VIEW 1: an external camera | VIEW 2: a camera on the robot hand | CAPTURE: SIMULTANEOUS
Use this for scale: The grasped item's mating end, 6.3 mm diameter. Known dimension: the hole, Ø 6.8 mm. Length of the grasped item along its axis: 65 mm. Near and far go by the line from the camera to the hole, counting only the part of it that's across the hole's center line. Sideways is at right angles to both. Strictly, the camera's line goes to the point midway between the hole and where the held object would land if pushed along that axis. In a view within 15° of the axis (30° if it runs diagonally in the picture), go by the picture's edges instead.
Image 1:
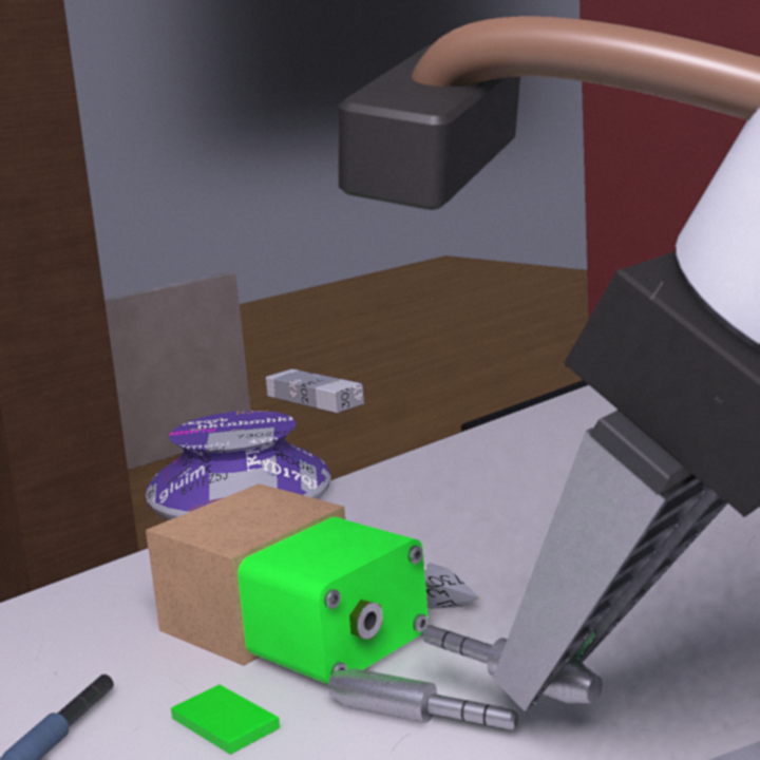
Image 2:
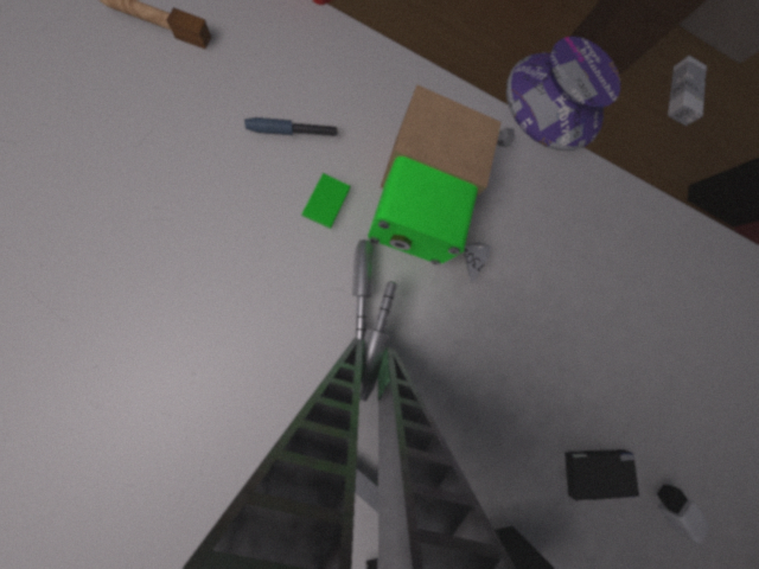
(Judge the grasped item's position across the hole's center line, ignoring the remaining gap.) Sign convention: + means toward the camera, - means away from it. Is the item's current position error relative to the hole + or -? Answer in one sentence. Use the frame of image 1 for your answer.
The error is -.
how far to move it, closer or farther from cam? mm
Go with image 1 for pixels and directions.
closer, 1.0 mm
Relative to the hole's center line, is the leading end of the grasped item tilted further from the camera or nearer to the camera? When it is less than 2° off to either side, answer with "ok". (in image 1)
ok
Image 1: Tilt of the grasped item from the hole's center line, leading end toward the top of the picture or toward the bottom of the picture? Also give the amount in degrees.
0.3° down
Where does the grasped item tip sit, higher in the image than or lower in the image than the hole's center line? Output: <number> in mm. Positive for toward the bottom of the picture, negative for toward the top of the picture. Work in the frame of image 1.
-2.1
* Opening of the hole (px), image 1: (370, 620)
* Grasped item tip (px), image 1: (426, 633)
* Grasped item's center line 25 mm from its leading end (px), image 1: (486, 653)
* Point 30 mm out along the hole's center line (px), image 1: (437, 643)
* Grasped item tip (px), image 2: (392, 282)
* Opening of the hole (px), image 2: (399, 245)
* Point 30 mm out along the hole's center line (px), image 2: (386, 291)
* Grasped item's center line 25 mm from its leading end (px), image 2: (380, 323)
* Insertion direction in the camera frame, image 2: [0.28, -0.93, 0.25]
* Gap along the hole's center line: 23.8 mm
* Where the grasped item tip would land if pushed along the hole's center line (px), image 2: (403, 245)
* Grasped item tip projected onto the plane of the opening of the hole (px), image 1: (373, 615)
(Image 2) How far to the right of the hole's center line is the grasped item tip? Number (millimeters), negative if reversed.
2.2
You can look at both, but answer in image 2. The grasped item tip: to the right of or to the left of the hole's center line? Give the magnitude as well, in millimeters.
2.2 mm right
